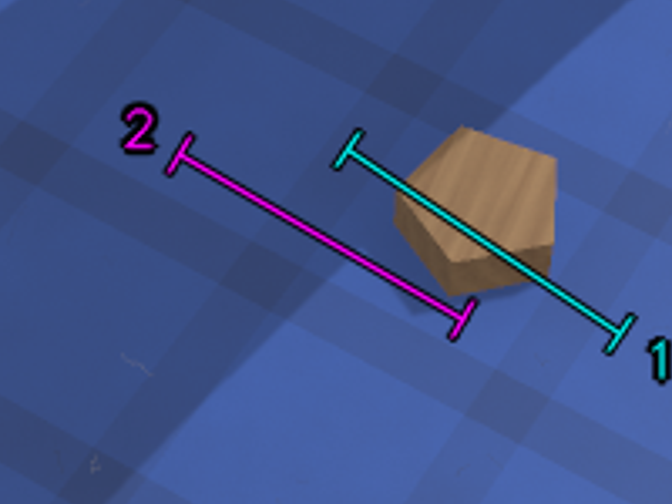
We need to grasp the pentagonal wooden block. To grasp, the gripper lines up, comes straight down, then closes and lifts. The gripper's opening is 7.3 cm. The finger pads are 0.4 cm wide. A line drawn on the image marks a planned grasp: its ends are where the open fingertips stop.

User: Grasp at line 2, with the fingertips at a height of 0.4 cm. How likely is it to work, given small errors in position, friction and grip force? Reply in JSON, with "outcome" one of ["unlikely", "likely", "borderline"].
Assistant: {"outcome": "unlikely"}
